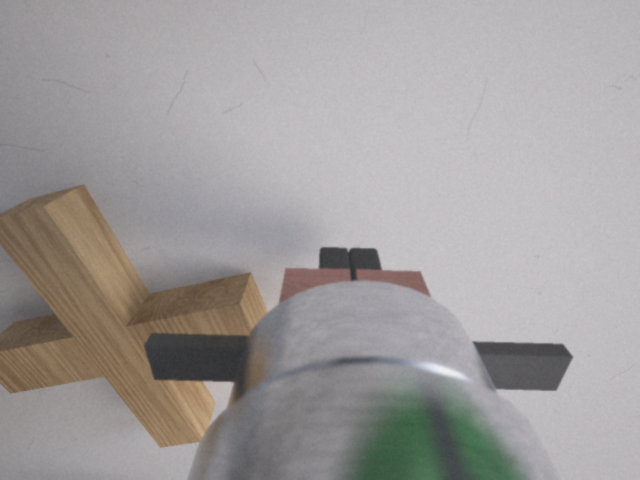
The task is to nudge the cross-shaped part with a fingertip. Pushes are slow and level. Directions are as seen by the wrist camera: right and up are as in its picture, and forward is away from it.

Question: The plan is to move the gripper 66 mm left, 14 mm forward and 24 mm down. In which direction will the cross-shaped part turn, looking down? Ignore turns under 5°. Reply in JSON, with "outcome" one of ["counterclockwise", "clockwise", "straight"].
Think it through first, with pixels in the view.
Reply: The push goes from (347, 271) to (200, 320).
In the view, it goes mostly left.
The center of mass is at (127, 334). Projected to the push's height, it's at (120, 345).
The push's line passes through the center of mass.
Pushing left, through the center of mass, slides it with almost no turn.
Answer: {"outcome": "straight"}
